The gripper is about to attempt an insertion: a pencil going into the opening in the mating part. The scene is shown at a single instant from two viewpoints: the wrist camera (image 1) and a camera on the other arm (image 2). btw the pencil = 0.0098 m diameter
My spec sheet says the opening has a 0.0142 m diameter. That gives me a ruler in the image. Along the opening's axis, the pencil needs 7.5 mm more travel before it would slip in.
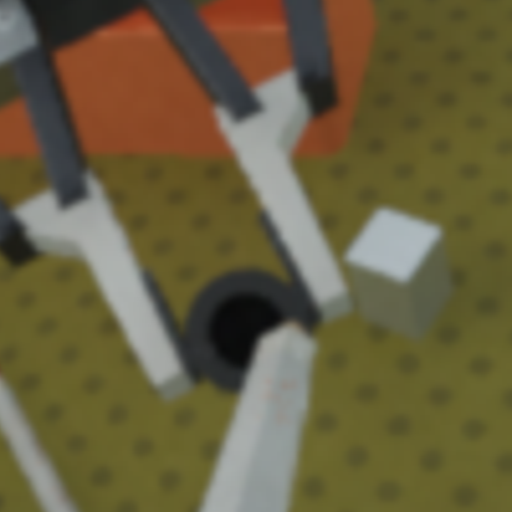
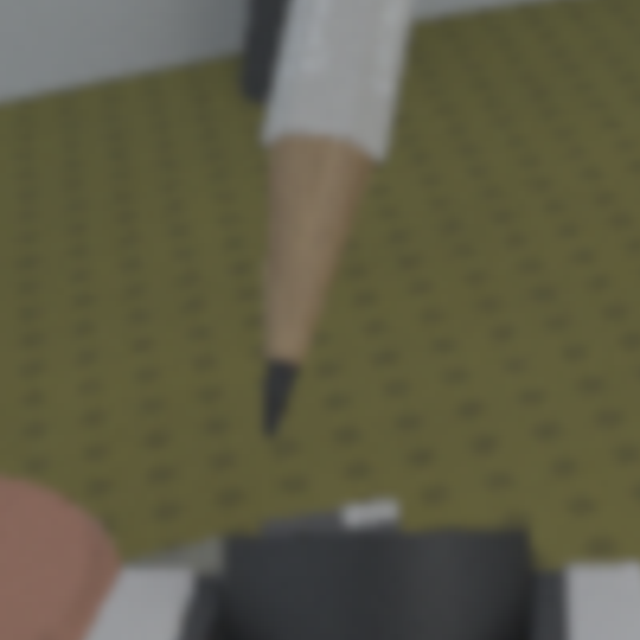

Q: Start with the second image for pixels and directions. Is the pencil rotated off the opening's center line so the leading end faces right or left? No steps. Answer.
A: left
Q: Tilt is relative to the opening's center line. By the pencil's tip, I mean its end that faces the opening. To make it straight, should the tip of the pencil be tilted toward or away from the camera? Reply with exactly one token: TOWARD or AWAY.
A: AWAY
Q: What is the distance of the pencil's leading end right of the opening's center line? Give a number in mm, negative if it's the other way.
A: -8.0
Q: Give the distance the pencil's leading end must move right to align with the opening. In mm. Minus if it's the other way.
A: 8.0
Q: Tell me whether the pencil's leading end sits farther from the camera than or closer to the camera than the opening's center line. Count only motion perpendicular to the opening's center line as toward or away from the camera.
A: farther
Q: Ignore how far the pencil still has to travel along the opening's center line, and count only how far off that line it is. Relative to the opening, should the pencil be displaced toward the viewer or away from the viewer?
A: Toward the viewer
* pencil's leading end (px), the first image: (295, 323)
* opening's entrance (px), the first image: (247, 331)
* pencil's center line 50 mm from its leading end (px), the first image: (276, 396)
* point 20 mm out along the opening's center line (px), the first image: (247, 331)
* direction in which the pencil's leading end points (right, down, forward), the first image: [0.08, -0.34, 0.94]
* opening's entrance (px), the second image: (376, 531)
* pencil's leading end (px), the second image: (269, 436)
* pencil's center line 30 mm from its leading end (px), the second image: (336, 80)
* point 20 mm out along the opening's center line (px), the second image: (370, 268)
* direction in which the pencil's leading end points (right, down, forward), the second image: [-0.16, 0.98, -0.15]
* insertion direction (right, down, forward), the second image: [0.02, 1.00, 0.00]
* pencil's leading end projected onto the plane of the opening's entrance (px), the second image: (271, 533)
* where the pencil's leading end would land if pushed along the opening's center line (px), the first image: (294, 324)
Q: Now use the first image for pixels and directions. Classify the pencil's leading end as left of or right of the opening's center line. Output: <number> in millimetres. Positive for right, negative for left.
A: 8.6
